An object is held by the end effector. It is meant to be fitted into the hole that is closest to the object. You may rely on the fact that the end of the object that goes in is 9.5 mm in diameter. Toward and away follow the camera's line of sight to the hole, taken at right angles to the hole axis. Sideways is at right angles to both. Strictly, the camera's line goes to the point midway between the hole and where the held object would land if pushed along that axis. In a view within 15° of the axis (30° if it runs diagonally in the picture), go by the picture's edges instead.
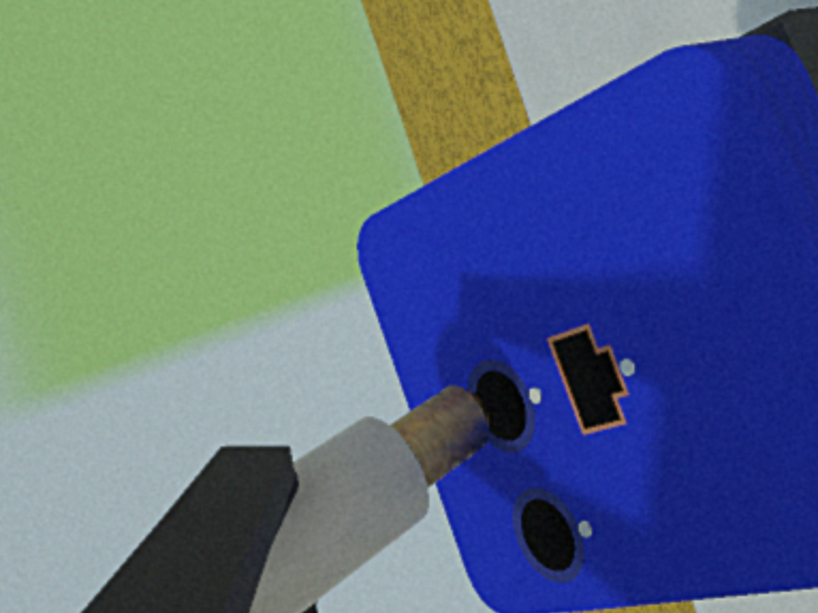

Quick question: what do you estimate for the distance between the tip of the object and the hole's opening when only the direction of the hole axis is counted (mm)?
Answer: 4
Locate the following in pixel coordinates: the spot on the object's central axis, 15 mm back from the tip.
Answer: (383, 473)
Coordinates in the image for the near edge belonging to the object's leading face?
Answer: (484, 405)
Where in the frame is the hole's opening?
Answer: (500, 405)
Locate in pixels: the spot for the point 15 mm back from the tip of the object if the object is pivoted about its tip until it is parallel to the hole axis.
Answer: (383, 456)
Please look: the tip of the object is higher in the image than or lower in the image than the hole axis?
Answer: Higher
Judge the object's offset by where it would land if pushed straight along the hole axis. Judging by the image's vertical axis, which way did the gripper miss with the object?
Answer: Up
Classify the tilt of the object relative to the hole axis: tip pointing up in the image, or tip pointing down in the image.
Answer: Up
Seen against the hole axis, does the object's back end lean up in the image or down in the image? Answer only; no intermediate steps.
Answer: Down
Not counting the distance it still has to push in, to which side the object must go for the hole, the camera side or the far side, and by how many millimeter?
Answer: To the camera side, 1 mm.
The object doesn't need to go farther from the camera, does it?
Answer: No, it doesn't.
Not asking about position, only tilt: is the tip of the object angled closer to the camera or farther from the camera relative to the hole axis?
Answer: Closer
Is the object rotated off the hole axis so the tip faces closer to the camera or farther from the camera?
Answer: Closer
